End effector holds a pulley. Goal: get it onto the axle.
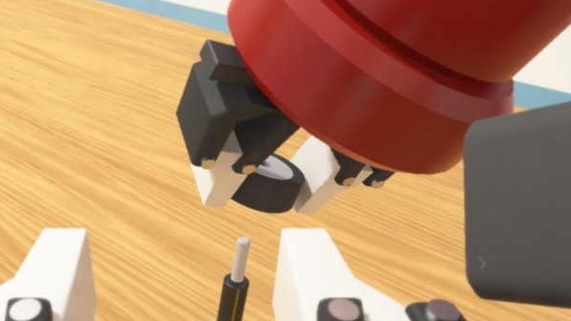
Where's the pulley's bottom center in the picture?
[252, 190]
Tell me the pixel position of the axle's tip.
[244, 239]
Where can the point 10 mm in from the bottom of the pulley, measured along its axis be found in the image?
[261, 168]
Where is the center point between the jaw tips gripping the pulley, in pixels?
[253, 188]
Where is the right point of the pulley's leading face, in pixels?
[292, 206]
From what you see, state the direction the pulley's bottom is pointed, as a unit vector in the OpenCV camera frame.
[-0.30, 0.84, 0.45]
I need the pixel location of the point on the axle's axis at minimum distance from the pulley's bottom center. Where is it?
[253, 189]
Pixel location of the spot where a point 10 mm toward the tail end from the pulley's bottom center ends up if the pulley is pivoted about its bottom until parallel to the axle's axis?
[256, 167]
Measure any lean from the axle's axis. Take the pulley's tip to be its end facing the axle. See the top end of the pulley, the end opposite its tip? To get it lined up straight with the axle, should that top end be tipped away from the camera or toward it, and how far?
Toward the camera, 3 degrees.
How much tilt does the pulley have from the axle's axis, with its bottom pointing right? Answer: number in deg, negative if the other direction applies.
-11
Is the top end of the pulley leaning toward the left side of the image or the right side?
Right side
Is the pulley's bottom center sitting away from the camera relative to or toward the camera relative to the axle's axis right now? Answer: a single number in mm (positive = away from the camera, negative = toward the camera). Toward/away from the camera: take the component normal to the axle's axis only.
-1.3
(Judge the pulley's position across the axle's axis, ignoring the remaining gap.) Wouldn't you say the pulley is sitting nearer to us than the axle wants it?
Yes
